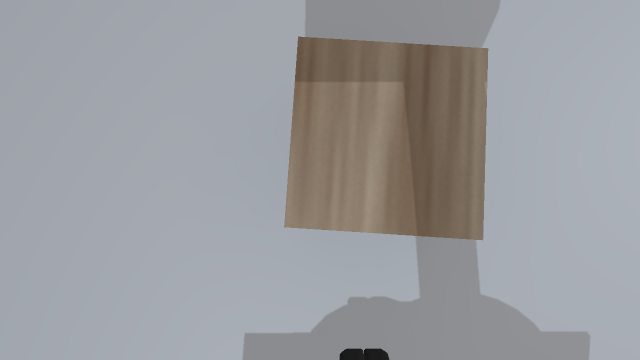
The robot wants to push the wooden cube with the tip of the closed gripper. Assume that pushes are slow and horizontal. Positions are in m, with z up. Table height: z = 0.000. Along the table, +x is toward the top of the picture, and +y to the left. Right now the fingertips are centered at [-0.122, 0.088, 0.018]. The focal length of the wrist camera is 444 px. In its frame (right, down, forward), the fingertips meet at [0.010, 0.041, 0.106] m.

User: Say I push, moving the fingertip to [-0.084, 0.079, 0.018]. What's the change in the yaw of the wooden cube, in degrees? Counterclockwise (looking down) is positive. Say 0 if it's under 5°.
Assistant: 9

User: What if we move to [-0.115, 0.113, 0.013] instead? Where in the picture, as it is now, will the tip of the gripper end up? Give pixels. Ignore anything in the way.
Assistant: [262, 321]

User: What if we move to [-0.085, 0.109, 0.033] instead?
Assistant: [271, 195]

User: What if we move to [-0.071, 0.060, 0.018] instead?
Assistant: [475, 143]
